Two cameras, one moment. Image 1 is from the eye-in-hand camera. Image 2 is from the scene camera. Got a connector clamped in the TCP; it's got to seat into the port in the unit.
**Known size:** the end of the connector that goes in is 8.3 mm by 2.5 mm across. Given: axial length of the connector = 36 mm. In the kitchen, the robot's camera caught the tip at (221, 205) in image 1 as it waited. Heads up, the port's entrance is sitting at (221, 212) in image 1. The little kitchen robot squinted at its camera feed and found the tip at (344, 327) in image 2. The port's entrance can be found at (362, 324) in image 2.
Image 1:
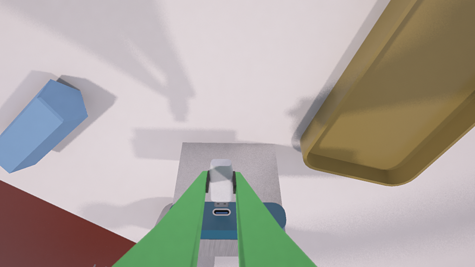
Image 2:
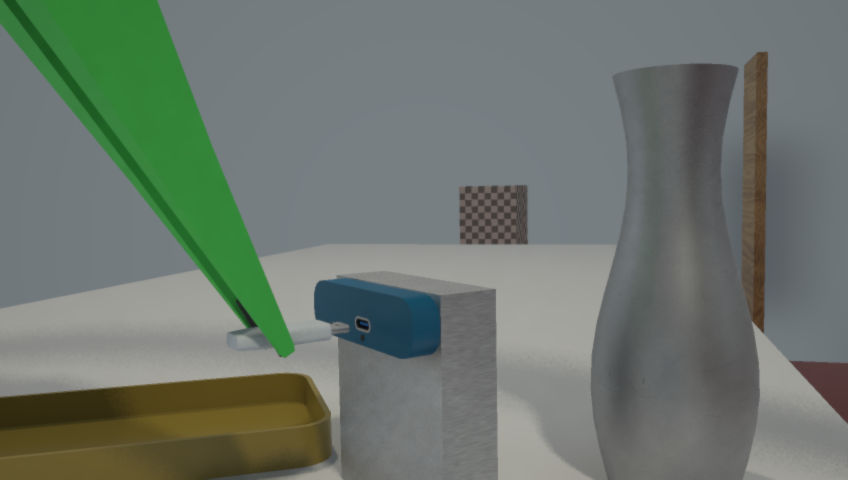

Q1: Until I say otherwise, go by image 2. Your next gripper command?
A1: It's lined up and straight, so slide it straight in.
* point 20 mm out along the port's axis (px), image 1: (221, 191)
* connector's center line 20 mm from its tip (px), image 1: (221, 183)
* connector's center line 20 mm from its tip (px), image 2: (284, 334)
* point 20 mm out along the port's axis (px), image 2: (305, 331)
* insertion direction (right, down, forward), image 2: [0.84, -0.05, 0.55]
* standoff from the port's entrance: 6.7 mm
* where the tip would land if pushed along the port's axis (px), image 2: (362, 324)
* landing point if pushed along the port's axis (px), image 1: (221, 211)
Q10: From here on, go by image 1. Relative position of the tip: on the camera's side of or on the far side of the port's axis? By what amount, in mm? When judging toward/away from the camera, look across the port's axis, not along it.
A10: 0.1 mm to the far side
